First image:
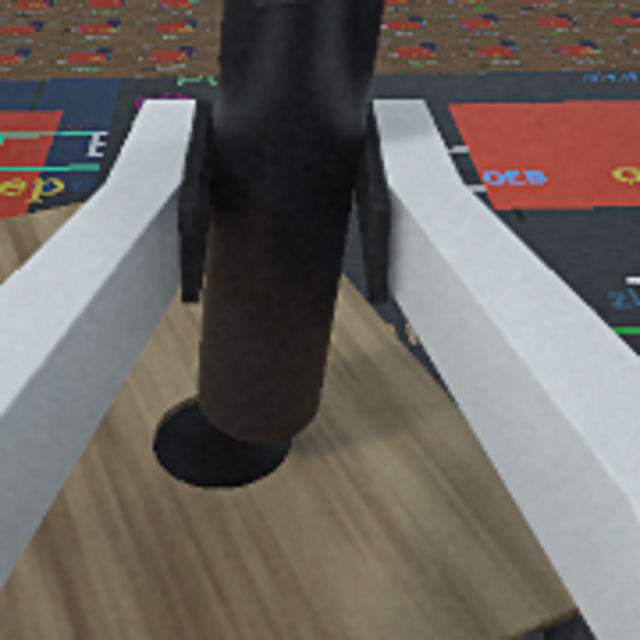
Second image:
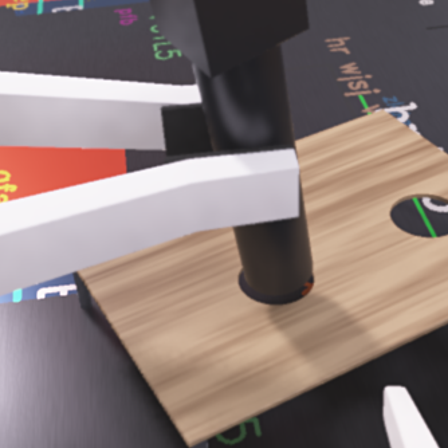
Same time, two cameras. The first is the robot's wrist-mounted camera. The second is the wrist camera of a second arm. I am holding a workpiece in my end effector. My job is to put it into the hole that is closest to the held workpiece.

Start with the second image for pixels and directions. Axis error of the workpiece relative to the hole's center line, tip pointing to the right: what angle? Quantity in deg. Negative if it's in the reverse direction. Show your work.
Tip at [278, 268]
50 mm back along its center line: [255, 151]
If it were straight, that would be at [278, 137]
The difference has a component of 23.0 px to the left
At about 3.55 px/mm, that's 23.0 / 3.55 = 6.5 mm
Its top leans asin(6.5 / 50) = 7° that way, so its tip points to the right
=> +7

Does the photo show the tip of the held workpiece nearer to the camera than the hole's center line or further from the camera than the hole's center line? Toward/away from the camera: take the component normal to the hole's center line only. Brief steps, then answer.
The second image: tip at [278, 268], hole at [276, 278]
The first image: tip at [258, 392], hole at [222, 436]
Let g be the gap along the axis, d the offset away from the second image's camera, and s the offset to the right in the second image
s ≈ 0.8 mm
In the second image it looks 3.2 mm out along the axis: 0.74 g + 0.68 d = 3.2
In the first image it looks 6.9 mm across the axis (right is positive): -0.98 d + 0.22 s = 6.9
Solving: g = 10.6 mm, d = -6.9 mm
=> nearer

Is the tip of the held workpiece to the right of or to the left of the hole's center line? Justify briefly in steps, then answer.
Tip at [278, 268], hole at [276, 278]
Gap along the axis ≈ 10.7 mm
Pushed straight in, it lands at [278, 292]
Its miss has a component of 2.4 px to the right
Scale that way ≈ 2.96 px/mm
Offset = 2.4 / 2.96 = 0.8 mm
=> right

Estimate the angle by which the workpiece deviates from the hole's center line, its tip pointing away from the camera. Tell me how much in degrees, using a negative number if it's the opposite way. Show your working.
Tip at [278, 268]
50 mm back along its center line: [255, 151]
If it were straight, that would be at [278, 137]
The difference has a component of 10.9 px nearer to the camera
At about 1.96 px/mm, that's 10.9 / 1.96 = 5.6 mm
Its top leans asin(5.6 / 50) = 6° that way, so its tip points further from the camera
=> +6
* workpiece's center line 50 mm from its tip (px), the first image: [283, 174]
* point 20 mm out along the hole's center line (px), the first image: [219, 350]
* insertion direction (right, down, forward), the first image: [0.00, 0.91, 0.42]
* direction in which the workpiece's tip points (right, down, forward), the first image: [-0.09, 0.84, 0.54]
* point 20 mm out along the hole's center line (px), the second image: [275, 233]
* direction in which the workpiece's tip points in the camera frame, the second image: [0.20, 0.64, 0.74]
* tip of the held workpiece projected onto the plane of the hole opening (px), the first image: [259, 437]

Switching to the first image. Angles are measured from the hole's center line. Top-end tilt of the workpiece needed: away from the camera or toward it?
The top end needs tilting 9° away from the camera.

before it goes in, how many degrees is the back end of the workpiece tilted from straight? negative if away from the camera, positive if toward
+9°

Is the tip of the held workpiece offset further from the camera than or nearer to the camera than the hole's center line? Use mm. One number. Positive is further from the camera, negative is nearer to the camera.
-0.6
